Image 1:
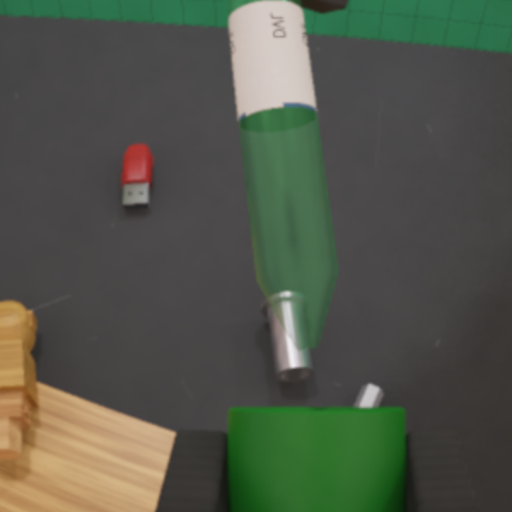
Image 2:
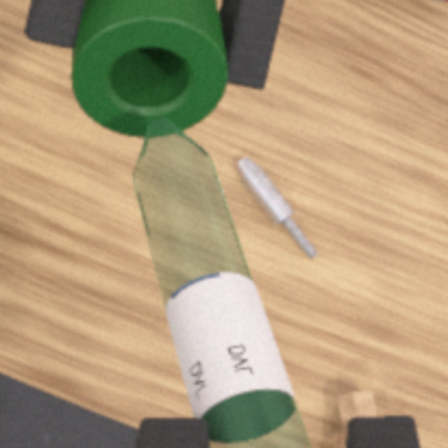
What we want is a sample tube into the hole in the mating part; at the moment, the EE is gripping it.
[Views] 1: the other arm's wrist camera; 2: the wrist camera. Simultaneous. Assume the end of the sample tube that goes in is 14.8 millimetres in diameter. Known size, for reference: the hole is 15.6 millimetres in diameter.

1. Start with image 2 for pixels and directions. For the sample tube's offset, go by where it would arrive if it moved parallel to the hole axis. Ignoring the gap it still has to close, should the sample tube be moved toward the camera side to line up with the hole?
Yes
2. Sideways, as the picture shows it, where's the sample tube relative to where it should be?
Too far right
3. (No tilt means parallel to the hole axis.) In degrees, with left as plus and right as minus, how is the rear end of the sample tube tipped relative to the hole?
-8.0°
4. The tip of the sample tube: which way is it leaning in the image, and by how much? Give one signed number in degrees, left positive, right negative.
8.0°
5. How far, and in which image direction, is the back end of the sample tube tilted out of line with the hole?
8.0° to the right
